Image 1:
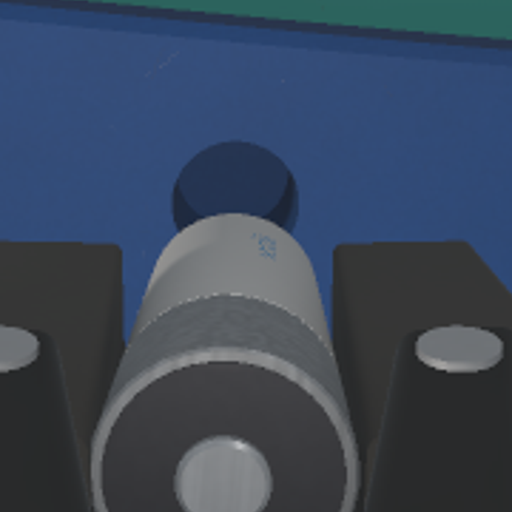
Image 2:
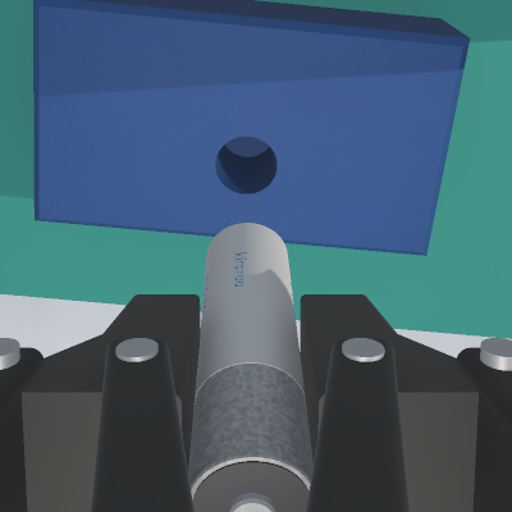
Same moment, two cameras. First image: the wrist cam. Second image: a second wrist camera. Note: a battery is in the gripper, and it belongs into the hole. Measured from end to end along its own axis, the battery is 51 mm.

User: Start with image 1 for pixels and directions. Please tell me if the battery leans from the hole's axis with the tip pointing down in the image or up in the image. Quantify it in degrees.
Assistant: 2 deg down

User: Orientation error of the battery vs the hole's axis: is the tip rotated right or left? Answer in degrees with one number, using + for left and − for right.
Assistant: -1

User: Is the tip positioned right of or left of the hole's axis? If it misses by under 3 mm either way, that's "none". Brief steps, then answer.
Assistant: Tip at (233, 294), hole at (235, 204)
Gap along the axis ≈ 43.5 mm
Pushed straight in, it lands at (228, 205)
Its miss has a component of 7.3 px left
Scale that way ≈ 8.72 px/mm
Offset = 7.3 / 8.72 = 0.8 mm
=> none

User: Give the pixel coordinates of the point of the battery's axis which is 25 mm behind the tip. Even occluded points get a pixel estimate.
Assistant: (229, 364)

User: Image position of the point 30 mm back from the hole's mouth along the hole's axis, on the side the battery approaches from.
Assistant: (240, 260)

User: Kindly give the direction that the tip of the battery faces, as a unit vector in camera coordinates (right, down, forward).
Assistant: [0.01, 0.08, 1.00]

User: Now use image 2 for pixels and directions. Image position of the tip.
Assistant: (247, 257)

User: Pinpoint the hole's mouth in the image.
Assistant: (246, 165)

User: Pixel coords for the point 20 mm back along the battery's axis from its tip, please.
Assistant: (248, 329)

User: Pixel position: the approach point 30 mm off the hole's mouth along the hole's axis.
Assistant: (243, 223)

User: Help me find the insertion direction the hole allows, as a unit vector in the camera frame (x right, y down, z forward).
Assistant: [0.01, -0.32, 0.95]

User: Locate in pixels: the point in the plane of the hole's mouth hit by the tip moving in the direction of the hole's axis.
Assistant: (249, 165)

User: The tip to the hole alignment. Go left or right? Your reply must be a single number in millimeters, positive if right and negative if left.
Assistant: -0.8
